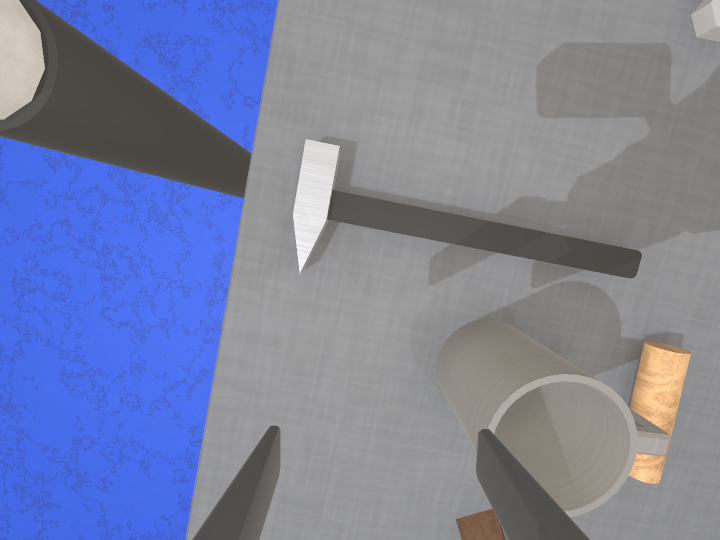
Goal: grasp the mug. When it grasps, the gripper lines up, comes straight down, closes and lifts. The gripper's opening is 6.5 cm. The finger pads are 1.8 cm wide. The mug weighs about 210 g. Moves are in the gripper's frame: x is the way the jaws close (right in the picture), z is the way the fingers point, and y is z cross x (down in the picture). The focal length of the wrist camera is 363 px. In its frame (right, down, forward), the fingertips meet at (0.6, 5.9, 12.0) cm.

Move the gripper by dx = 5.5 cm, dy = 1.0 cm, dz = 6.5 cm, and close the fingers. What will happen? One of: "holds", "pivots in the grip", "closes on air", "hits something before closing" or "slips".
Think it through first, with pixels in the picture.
Open fingertips: (414, 391) and (540, 393)
Their height above the table: 7.5 cm
Way in: clear.
The fingers overlap it by 2.2 cm from their tips.
Width at the pads: 1.1 cm
Once gripped, the pads press on it about 5° from head-on.
Weight: about 210 g
Center of mass: (520, 395), 3.9 cm horizontally from the middle of where it's gripped
The pads can hold that.
Answer: holds

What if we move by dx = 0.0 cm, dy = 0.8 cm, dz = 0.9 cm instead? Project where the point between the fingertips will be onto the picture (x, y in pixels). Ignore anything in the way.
(376, 453)

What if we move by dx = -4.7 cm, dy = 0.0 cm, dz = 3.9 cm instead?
(265, 393)

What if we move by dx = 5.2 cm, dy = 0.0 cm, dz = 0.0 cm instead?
(535, 452)

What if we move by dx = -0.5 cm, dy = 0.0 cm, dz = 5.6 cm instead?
(360, 379)

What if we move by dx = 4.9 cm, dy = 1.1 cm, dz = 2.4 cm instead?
(494, 440)

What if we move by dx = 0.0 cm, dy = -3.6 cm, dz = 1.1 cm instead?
(380, 332)

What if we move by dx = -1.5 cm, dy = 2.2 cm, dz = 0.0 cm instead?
(333, 509)
